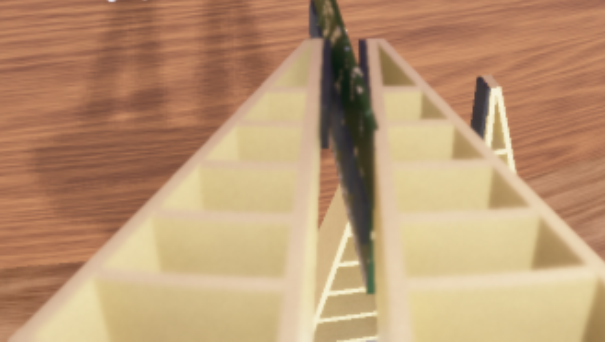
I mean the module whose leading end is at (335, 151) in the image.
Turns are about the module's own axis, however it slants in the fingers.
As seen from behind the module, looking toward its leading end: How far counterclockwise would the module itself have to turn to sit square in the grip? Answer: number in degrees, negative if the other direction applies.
-8.8

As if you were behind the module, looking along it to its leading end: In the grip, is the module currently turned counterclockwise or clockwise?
Counterclockwise

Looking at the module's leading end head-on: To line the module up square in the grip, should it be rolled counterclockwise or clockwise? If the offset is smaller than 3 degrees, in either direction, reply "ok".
Counterclockwise
